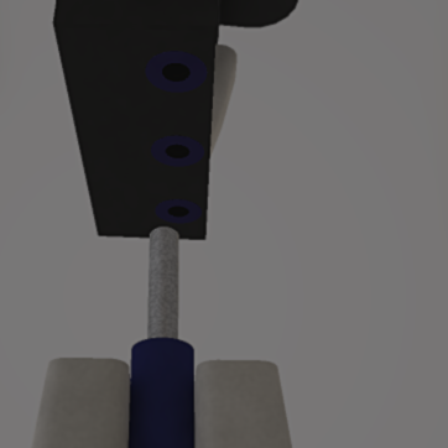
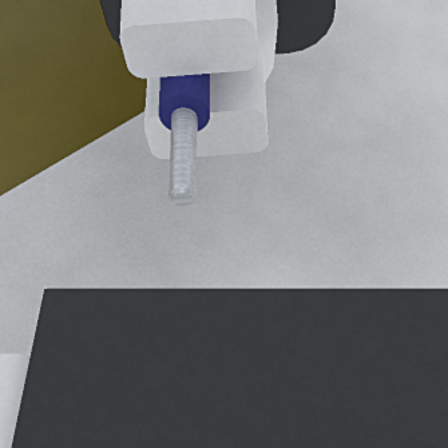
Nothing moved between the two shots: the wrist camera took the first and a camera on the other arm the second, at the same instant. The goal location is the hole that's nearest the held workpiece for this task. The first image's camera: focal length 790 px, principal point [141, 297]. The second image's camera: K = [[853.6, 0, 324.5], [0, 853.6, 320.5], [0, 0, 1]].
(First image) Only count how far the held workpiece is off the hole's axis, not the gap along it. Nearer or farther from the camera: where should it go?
nearer

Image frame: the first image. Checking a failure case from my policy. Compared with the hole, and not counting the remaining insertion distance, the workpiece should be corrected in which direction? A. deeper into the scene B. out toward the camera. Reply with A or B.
B

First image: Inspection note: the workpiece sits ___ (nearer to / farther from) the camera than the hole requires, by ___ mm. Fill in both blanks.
Farther from, 1.3 mm

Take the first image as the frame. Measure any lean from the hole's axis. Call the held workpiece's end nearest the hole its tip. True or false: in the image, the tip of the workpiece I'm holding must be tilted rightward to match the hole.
True

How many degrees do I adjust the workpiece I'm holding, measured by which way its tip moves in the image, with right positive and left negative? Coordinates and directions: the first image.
2.6°

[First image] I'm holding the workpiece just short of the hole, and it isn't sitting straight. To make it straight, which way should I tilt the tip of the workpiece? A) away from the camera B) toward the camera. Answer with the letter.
B

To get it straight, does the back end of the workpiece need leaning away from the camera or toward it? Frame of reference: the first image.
Away from the camera

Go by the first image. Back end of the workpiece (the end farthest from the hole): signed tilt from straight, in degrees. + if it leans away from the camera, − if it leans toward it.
-4.6°
